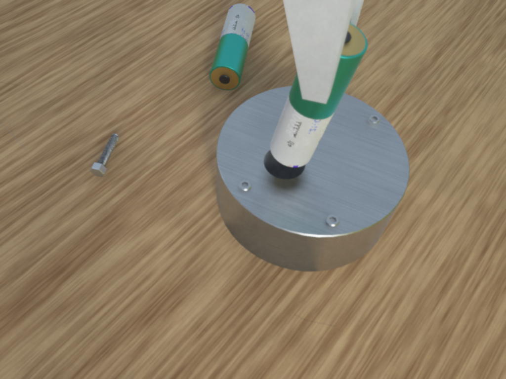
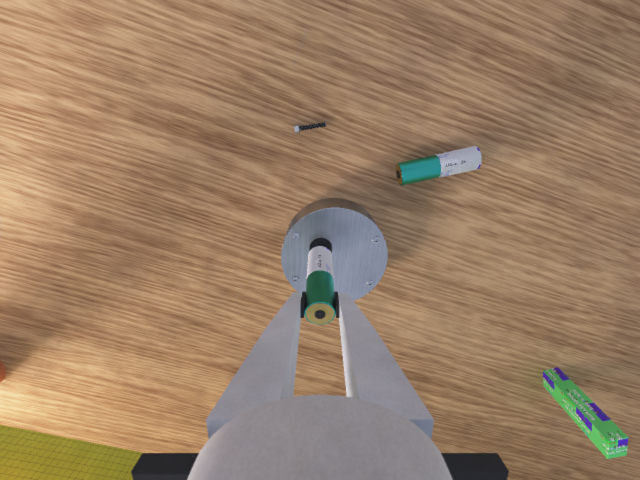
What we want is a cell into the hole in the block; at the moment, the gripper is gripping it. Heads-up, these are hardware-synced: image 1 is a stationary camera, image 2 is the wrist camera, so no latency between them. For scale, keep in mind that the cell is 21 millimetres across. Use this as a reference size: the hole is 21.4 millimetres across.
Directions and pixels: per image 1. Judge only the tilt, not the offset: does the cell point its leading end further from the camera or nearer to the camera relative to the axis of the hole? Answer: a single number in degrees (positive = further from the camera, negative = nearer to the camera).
+2
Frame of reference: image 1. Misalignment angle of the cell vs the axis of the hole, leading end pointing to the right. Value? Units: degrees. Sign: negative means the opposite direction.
-8
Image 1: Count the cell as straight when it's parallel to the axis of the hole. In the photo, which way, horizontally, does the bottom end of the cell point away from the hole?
Left
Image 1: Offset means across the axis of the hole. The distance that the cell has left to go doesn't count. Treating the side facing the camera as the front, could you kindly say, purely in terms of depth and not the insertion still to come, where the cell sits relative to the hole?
In front of it
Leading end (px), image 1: (290, 149)
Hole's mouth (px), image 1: (284, 162)
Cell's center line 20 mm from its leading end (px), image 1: (302, 123)
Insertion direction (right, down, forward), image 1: [-0.06, 0.57, 0.82]
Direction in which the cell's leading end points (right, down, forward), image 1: [-0.19, 0.52, 0.83]
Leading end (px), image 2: (320, 255)
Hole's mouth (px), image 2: (320, 248)
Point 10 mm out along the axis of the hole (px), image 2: (320, 252)
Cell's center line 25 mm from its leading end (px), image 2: (320, 273)
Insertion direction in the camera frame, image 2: [0.00, -0.37, 0.93]
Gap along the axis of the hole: 1.19 cm
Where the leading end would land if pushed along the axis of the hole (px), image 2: (320, 250)
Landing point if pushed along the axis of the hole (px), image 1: (287, 164)
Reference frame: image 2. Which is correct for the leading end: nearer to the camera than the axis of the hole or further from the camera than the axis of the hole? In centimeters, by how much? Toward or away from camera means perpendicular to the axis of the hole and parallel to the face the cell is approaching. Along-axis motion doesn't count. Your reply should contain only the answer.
0.20 cm further
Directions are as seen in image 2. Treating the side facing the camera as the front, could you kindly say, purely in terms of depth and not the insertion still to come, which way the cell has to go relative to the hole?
Toward the front
